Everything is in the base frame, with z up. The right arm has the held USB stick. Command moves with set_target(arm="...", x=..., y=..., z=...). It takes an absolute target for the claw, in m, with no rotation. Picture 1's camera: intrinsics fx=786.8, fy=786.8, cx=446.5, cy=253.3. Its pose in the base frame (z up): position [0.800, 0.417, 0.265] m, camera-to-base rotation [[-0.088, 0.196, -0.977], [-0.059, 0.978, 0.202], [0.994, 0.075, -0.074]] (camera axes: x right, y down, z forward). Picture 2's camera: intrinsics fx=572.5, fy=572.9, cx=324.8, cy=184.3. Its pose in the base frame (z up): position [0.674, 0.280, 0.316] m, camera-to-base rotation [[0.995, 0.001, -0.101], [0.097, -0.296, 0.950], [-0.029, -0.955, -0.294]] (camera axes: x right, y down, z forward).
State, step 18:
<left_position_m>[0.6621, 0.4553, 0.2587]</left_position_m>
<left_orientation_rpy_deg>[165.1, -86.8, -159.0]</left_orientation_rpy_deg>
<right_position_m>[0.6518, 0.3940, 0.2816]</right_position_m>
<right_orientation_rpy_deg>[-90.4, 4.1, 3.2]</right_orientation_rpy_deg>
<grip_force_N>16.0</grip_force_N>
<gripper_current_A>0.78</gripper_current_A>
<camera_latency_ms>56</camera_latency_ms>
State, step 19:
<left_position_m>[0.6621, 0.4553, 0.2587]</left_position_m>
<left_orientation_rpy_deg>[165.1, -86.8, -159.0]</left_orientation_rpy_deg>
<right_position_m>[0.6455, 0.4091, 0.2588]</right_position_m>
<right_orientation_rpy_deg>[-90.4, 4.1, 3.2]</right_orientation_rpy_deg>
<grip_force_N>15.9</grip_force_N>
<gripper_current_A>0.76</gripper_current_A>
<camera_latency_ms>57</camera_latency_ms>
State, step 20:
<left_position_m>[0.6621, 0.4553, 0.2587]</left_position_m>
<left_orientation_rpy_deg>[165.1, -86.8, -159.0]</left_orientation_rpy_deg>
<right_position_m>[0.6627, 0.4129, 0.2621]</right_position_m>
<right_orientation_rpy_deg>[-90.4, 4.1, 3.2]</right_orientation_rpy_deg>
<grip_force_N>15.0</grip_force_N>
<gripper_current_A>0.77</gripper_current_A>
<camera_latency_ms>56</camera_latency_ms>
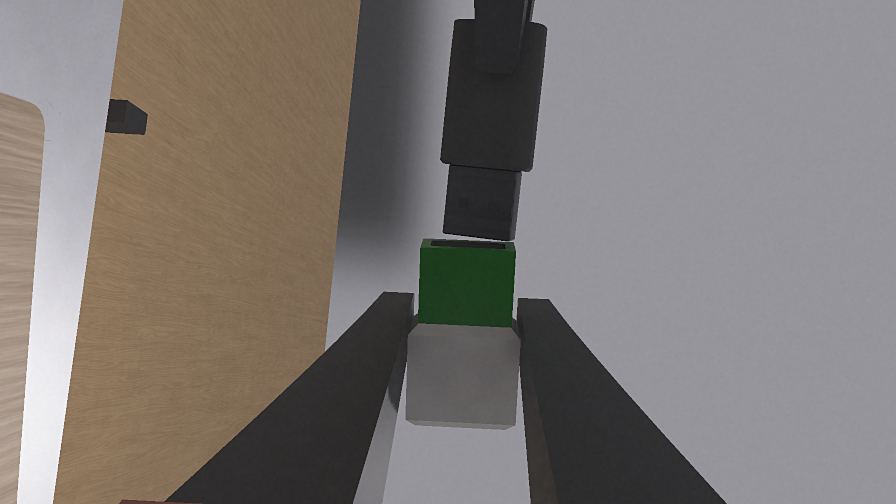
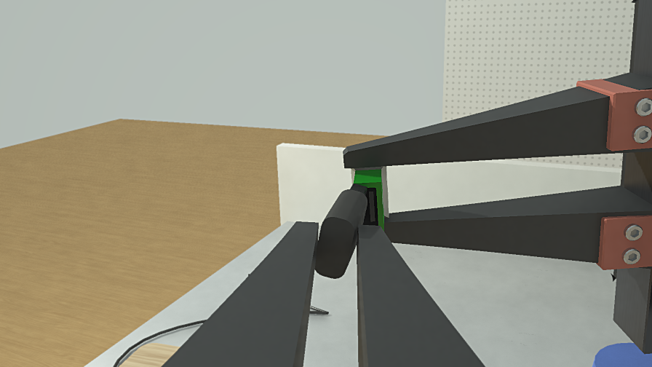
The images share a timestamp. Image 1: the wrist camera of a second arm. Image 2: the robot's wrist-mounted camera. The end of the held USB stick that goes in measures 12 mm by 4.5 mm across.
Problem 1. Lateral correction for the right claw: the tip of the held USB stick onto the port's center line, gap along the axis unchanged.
set_target(arm="right", x=0.6664, y=0.4129, z=0.2606)
